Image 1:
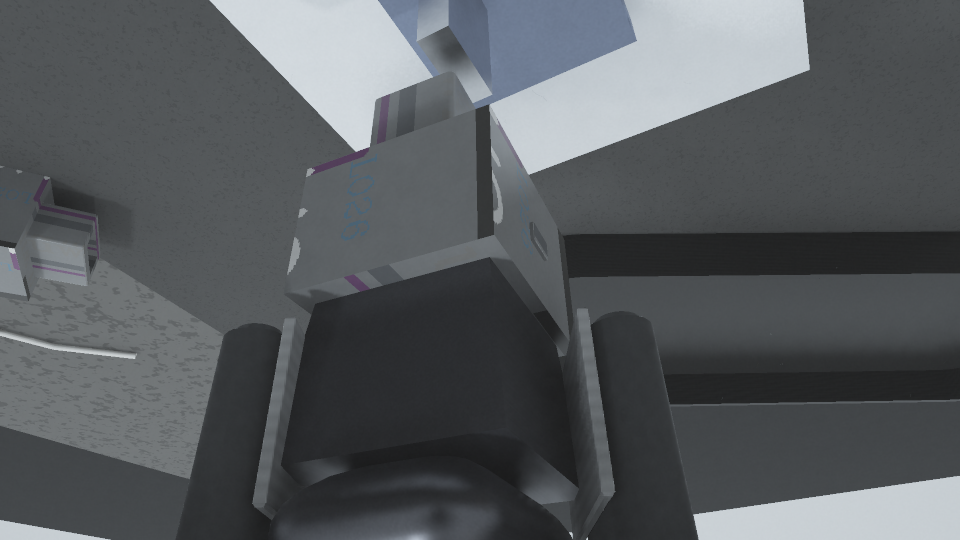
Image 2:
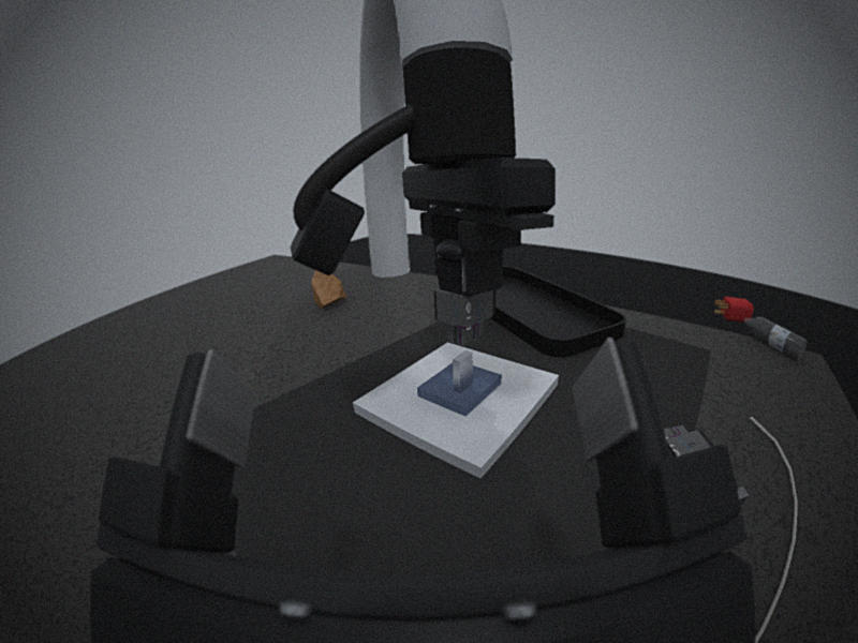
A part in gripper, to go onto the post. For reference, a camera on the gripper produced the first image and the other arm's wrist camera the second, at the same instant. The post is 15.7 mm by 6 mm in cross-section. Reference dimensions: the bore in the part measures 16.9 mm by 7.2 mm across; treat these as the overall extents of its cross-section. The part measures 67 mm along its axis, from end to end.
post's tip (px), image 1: (456, 69)
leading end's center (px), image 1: (447, 137)
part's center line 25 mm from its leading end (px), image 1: (444, 266)
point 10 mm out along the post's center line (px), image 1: (456, 108)
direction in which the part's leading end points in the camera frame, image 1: [-0.02, -0.83, 0.56]
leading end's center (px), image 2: (465, 336)
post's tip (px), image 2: (462, 355)
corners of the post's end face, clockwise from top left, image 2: (452, 359), (465, 350), (472, 352), (459, 361)
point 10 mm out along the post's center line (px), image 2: (462, 342)
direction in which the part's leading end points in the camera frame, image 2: [0.05, 0.91, 0.40]
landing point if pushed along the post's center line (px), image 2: (466, 356)
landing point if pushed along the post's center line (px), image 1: (447, 77)

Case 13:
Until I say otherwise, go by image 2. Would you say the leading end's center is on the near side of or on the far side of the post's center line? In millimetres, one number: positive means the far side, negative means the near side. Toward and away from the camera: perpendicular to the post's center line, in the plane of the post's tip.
-1

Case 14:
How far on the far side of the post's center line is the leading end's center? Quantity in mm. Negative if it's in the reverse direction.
-1

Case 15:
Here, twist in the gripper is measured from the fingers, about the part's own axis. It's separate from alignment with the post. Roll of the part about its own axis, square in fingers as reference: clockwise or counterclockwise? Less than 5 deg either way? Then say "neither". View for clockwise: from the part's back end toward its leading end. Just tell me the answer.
counterclockwise

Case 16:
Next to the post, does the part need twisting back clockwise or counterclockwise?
counterclockwise

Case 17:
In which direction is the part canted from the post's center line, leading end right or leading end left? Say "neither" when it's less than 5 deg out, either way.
neither

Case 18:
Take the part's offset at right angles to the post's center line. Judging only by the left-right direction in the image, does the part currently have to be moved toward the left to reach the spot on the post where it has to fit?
Yes

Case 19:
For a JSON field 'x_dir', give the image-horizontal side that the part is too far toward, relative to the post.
right

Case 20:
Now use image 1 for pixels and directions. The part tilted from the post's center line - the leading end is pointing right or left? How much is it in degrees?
1 deg right
